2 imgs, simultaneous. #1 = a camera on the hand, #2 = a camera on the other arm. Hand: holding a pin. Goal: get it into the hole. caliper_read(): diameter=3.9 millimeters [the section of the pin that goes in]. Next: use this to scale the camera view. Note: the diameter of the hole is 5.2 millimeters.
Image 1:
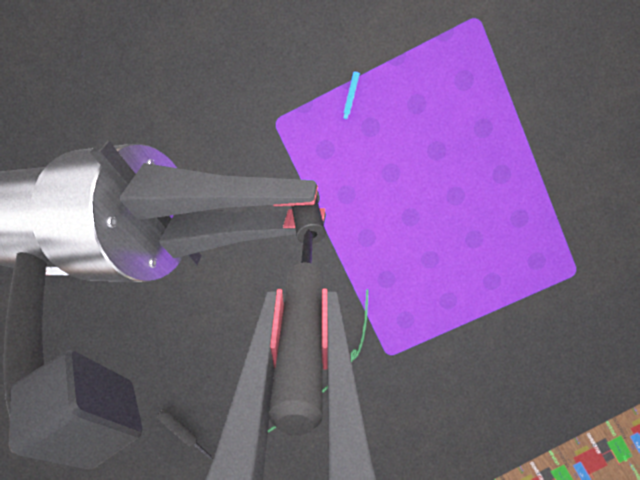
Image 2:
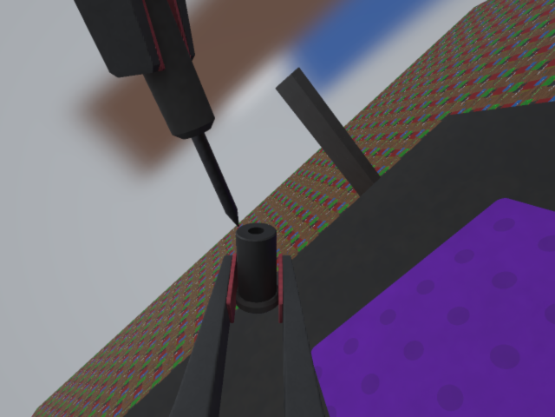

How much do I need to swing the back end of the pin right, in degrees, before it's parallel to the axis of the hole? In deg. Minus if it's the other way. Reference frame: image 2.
19
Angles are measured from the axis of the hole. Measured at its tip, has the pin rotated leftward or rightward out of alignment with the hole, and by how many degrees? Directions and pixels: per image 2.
Rightward, 19°
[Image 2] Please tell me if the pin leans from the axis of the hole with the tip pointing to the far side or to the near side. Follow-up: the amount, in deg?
4 deg to the far side
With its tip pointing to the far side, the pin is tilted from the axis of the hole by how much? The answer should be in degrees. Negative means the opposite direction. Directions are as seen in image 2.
4
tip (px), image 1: (308, 229)
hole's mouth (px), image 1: (311, 235)
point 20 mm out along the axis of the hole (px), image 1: (319, 270)
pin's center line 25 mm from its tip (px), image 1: (306, 263)
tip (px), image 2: (238, 226)
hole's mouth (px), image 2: (256, 230)
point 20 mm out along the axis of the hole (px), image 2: (254, 169)
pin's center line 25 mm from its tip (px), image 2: (206, 154)
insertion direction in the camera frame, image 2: [0.00, 0.93, 0.37]
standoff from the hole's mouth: 1.5 mm
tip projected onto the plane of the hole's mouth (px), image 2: (238, 230)
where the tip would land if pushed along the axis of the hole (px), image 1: (308, 227)
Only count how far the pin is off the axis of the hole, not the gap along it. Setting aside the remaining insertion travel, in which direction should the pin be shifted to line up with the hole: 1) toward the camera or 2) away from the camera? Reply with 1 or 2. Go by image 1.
2
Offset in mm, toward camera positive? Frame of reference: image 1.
5.5 mm
